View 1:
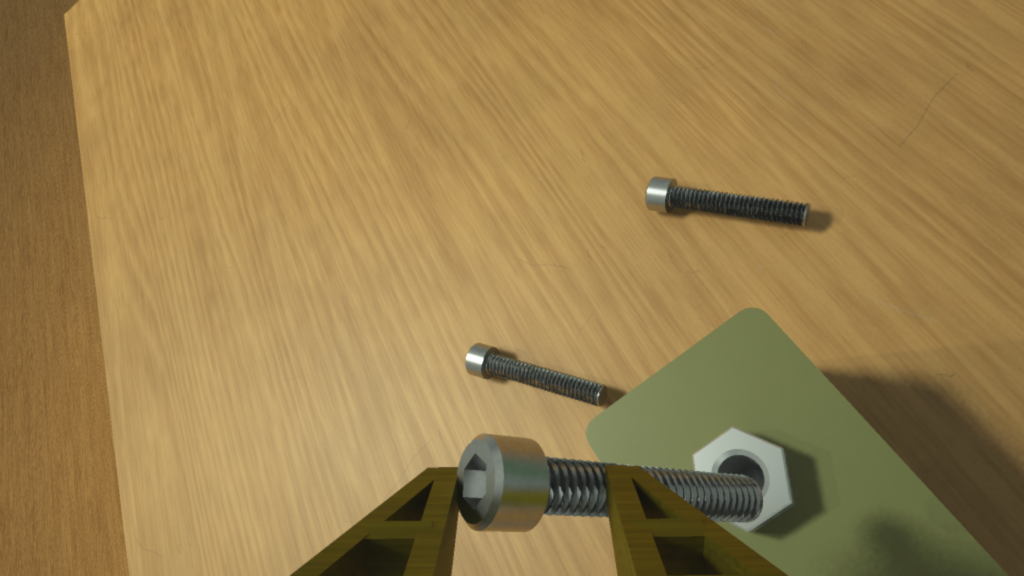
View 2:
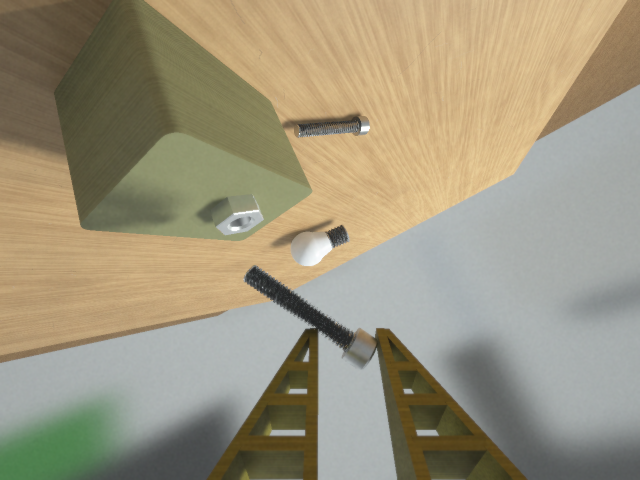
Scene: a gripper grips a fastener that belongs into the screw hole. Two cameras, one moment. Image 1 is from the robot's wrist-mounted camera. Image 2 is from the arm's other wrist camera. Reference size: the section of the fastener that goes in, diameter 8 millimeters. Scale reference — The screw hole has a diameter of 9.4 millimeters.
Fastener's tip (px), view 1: [745, 498]
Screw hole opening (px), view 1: [739, 477]
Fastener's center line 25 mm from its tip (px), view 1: [635, 491]
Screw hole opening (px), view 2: [241, 223]
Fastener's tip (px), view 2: [249, 272]
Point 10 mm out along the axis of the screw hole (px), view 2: [249, 244]
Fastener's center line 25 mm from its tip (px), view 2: [303, 310]
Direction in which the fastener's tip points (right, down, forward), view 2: [-0.83, -0.53, 0.15]
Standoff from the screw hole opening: 0.0227 m
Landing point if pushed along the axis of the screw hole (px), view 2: [230, 221]
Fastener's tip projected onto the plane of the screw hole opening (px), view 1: [758, 505]

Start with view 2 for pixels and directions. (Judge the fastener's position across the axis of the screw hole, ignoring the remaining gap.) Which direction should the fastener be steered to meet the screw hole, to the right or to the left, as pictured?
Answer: It should be steered to the right.

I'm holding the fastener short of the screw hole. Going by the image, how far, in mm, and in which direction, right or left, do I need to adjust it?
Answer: 3.6 mm, right

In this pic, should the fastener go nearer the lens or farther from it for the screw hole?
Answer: Farther

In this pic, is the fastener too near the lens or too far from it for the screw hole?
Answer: Too near

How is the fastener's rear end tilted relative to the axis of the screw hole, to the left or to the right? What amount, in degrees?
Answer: Right, 33 degrees

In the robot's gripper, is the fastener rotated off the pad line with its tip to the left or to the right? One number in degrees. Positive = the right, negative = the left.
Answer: -56

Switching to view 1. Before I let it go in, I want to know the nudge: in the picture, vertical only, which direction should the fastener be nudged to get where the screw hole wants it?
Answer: Up

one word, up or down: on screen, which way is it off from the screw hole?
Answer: down

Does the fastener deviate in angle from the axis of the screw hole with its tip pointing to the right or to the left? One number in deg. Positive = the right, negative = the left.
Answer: 33
